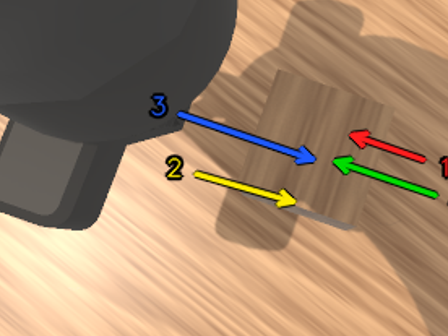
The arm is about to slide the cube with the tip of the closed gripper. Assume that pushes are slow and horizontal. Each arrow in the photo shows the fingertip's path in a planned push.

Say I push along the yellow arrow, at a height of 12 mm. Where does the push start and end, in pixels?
From (196, 174) to (292, 201)

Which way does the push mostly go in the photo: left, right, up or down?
right

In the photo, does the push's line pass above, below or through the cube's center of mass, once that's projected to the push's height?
Below it

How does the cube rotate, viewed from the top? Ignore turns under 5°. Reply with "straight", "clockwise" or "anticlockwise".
anticlockwise
